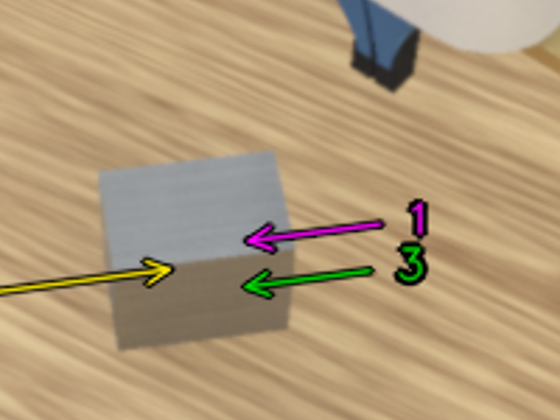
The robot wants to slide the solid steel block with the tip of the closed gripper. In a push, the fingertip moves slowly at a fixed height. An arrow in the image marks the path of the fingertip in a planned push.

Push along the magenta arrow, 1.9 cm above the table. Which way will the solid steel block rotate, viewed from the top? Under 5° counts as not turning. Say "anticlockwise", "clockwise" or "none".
none

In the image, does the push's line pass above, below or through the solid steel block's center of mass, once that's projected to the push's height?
Through it

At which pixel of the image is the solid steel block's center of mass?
[194, 252]

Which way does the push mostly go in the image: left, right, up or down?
left

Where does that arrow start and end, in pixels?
From [380, 224] to [249, 241]
